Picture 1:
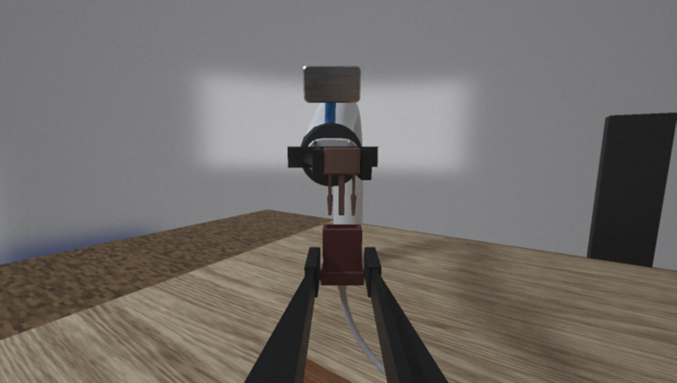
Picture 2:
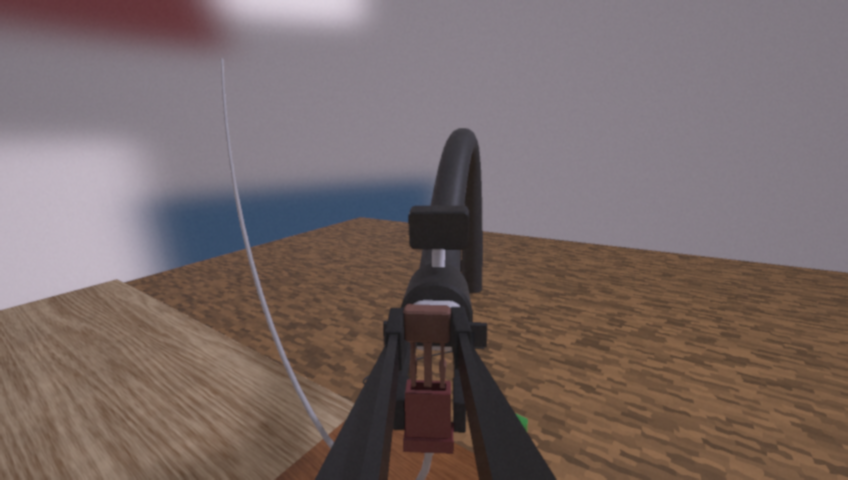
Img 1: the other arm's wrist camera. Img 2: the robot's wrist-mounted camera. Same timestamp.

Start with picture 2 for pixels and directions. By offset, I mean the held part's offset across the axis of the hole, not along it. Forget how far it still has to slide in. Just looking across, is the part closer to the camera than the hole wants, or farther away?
closer
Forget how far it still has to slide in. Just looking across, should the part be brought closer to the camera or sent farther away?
farther away
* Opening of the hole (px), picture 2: (428, 386)
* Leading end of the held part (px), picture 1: (341, 214)
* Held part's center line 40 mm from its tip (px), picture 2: (427, 310)
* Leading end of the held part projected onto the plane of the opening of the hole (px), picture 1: (341, 223)
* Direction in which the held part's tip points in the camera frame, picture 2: [0.02, 0.97, 0.25]
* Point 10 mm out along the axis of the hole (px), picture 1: (342, 210)
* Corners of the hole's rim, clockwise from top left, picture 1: (327, 224), (357, 224), (358, 228), (326, 228)
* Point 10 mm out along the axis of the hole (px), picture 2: (428, 369)
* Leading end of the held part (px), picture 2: (428, 383)
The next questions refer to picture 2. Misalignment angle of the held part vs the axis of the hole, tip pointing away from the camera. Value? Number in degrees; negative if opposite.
2
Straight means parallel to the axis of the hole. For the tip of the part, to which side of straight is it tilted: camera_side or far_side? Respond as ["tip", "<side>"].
["tip", "far_side"]
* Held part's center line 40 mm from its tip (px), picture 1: (341, 149)
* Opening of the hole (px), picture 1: (342, 226)
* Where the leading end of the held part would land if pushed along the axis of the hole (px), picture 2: (428, 393)
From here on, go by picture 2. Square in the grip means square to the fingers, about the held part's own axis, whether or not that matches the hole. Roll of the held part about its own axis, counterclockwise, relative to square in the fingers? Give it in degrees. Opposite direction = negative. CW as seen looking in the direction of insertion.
-6
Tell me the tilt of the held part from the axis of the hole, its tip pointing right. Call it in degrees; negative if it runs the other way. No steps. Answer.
0
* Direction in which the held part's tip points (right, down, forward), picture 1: [0.00, 0.99, 0.14]
